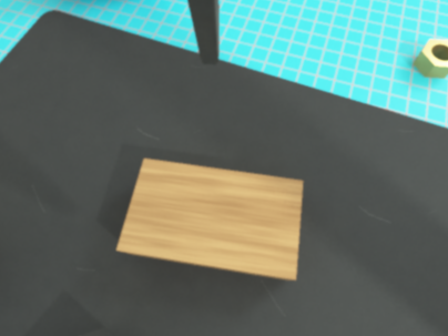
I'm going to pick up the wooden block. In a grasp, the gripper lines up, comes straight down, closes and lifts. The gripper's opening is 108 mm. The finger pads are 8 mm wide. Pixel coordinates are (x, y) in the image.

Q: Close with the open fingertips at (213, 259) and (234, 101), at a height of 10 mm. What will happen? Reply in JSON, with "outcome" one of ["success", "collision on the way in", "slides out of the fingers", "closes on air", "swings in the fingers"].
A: {"outcome": "collision on the way in"}
